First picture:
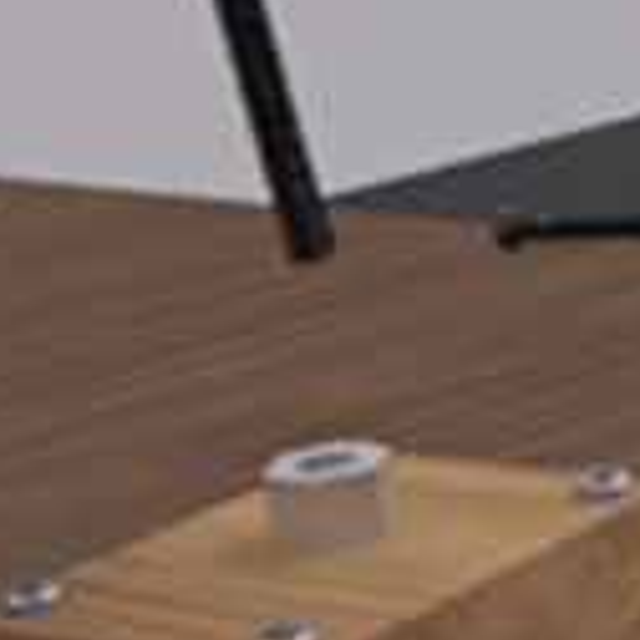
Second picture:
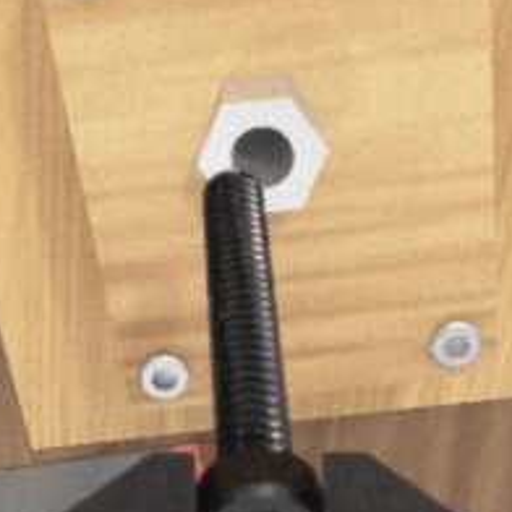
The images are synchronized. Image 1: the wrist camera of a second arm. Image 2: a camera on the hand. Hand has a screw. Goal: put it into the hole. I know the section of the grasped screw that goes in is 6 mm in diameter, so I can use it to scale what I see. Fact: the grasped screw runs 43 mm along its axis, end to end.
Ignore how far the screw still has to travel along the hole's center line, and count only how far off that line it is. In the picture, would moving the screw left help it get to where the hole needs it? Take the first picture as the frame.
Yes

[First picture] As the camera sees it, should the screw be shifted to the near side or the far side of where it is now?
the near side

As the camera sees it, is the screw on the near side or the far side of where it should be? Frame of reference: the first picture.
the far side

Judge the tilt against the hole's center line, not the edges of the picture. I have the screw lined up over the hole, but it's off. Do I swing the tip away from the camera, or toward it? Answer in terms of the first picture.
Toward the camera.

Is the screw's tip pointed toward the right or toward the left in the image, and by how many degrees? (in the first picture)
Toward the right, 8°

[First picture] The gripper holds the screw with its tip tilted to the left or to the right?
The tip is tilted to the right.

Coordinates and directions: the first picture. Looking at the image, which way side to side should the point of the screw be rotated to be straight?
Left
